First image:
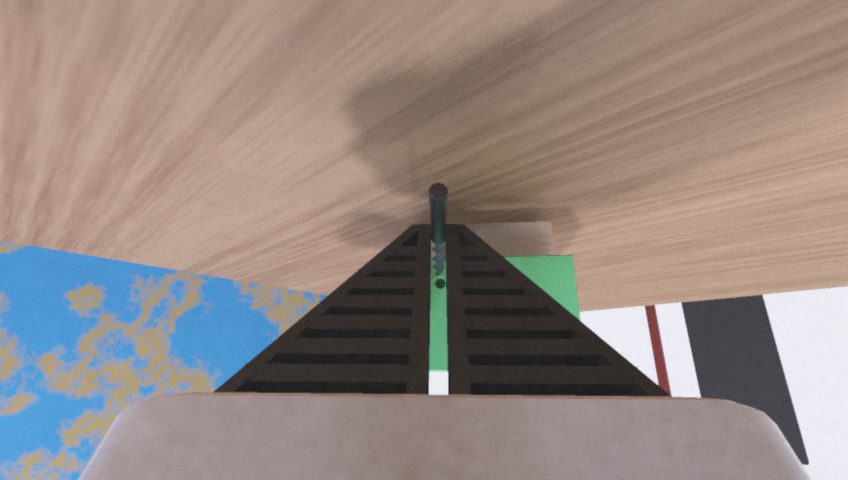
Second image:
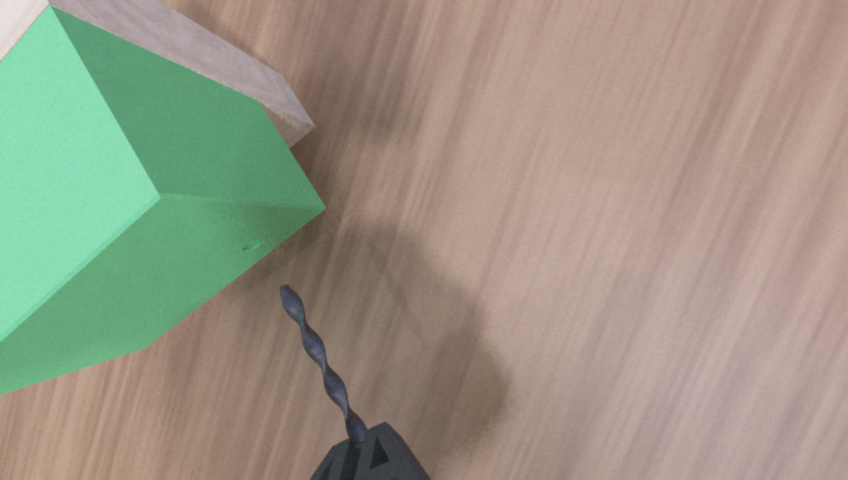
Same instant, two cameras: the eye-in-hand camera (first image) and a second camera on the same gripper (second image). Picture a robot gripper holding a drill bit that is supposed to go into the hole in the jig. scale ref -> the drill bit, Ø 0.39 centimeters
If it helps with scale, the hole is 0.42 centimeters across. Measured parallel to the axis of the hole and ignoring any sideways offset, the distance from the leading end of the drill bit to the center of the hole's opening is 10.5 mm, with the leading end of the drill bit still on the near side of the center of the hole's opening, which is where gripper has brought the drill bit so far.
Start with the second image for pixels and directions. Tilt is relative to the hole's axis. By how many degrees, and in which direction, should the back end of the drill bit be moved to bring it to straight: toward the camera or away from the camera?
3°, toward the camera
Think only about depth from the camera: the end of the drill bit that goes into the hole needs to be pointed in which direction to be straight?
Away from the camera
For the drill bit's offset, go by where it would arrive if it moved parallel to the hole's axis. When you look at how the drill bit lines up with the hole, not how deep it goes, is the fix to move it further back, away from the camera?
No
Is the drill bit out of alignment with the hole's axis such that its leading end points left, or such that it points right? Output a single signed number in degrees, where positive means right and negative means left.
4
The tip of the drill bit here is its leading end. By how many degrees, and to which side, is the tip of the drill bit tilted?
4° to the right
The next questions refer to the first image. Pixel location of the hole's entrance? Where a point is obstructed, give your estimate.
[440, 282]
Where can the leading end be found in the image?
[438, 271]
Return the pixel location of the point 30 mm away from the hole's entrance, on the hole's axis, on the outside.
[432, 261]
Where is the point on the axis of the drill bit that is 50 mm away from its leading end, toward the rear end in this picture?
[438, 218]
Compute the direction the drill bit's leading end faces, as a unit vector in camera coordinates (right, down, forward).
[0.03, 0.33, 0.94]
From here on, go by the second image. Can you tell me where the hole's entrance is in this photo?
[253, 245]
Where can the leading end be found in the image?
[283, 286]
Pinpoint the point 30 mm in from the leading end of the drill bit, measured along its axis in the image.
[349, 415]
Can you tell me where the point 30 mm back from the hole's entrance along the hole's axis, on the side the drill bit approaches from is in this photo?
[327, 368]
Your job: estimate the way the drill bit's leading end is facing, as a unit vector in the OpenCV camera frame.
[-0.48, -0.87, 0.09]
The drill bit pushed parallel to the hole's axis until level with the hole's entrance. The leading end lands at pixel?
[259, 245]
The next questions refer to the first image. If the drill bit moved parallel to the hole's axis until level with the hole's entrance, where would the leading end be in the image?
[440, 277]
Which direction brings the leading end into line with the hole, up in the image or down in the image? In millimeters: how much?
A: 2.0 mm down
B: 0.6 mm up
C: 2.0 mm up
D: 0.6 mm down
A
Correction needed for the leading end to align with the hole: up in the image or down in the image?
Down
